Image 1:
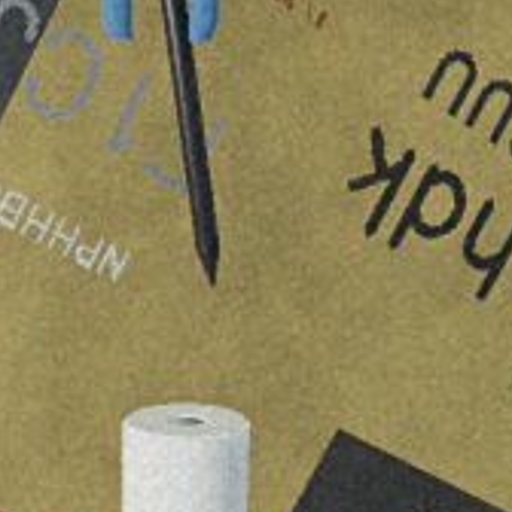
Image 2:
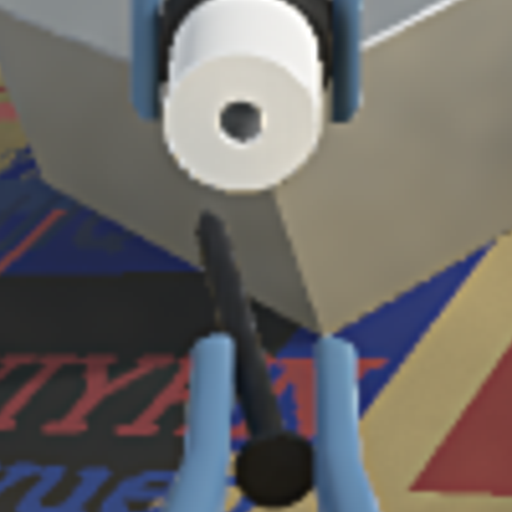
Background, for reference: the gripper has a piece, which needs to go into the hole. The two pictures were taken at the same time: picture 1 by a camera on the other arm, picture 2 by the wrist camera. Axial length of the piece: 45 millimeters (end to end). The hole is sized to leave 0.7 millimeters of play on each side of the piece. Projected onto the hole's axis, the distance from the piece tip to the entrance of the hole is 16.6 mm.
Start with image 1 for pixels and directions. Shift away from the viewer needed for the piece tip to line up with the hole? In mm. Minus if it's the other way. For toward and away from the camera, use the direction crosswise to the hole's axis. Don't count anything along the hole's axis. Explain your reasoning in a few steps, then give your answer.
Image 1: leading end at x=213, y=285, hole at x=186, y=419
Image 2: leading end at x=205, y=210, hole at x=241, y=123
Let g be the gap along the axis, d the offset away from image 1's camera, and s the offset to the right in image 1
s ≈ 3.0 mm
In image 1 it looks 16.4 mm out along the axis: 0.96 g + 0.27 d = 16.4
In image 2 it looks 8.3 mm out along the axis: 0.41 g + 0.91 d + 0.03 s = 8.3
Solving: g = 16.7 mm, d = 1.5 mm
Final answer: -1.5

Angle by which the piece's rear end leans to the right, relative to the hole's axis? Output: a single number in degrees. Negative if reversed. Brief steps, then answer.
Leading end at x=213, y=285
30 mm back along its center line: x=177, y=29
If it were straight, that would be at x=218, y=26
The difference has a component of 41.0 px to the left
At about 8.69 px/mm, that's 41.0 / 8.69 = 4.7 mm
Its rear end leans asin(4.7 / 30) = 9° that way, so its leading end points to the right
Final answer: -9
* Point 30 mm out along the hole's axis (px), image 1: x=190, y=174
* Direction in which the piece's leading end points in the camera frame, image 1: [0.14, 0.94, 0.30]
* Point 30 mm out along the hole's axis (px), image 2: x=234, y=262
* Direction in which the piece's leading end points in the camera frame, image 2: [-0.14, -0.44, 0.89]
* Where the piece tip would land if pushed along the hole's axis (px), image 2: x=211, y=137
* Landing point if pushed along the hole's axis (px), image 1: x=210, y=416

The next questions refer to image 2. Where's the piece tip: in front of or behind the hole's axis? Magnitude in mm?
1.8 mm behind

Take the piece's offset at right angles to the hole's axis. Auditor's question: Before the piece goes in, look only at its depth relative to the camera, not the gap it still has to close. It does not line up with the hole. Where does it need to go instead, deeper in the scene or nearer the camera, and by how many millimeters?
Nearer the camera, 1.8 mm
